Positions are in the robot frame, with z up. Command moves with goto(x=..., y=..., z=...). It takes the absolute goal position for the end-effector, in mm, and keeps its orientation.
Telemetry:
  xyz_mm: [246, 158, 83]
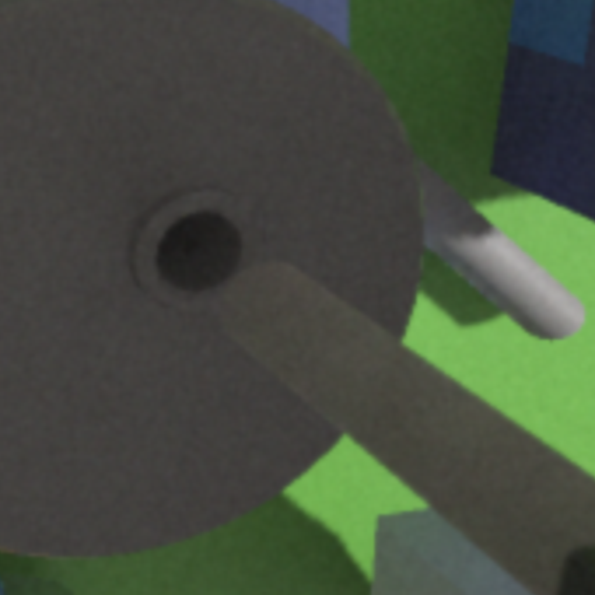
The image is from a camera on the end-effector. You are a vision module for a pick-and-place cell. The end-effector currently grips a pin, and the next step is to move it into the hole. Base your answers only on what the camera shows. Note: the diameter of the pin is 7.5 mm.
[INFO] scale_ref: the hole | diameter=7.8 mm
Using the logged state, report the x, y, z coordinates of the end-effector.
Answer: [246, 158, 83]
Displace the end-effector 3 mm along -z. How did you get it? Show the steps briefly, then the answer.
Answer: Now at [246, 158, 83]
Move by [0, 0, -3]
x: 246 + 0 = 246
y: 158 + 0 = 158
z: 83 - 3 = 80
=> goto(x=246, y=158, z=80)
